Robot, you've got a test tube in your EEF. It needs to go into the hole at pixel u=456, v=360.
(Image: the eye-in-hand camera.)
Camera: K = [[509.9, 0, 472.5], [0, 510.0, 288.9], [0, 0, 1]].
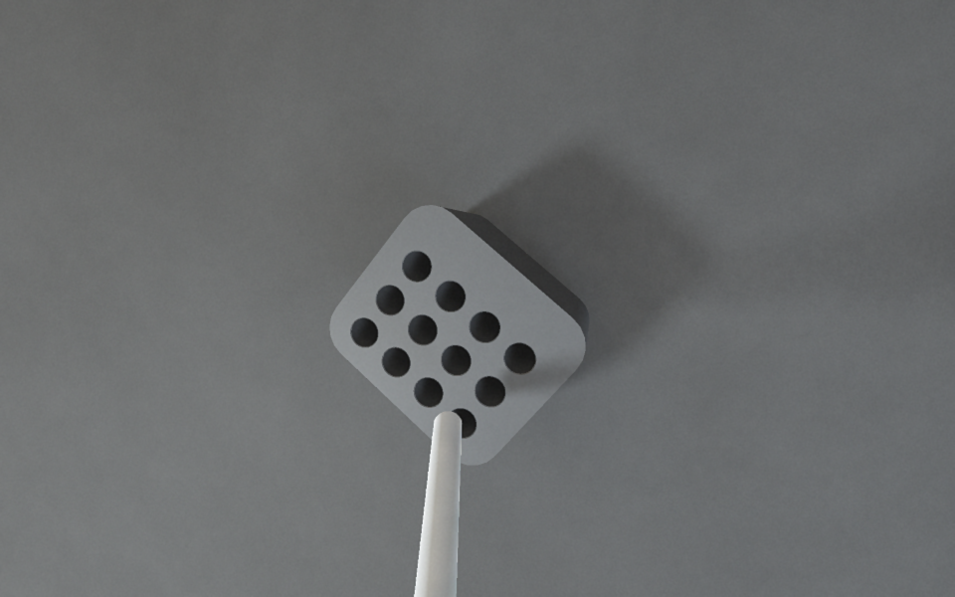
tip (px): (448, 421)
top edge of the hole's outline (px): (455, 345)
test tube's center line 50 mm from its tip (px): (437, 567)
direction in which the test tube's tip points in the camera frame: [0.00, -0.38, 0.92]
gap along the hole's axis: 18.5 mm
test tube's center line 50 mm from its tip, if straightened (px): (378, 503)
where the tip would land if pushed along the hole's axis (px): (463, 402)

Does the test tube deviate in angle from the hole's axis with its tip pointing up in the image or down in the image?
up

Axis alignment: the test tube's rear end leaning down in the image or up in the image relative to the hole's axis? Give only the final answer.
down

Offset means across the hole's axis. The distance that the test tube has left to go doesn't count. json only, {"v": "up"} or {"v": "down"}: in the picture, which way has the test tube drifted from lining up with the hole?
{"v": "down"}

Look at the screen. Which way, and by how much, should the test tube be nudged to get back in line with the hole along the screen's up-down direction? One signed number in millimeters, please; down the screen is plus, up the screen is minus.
-14.4 mm

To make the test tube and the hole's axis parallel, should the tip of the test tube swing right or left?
right

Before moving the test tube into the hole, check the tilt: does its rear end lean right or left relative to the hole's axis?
right
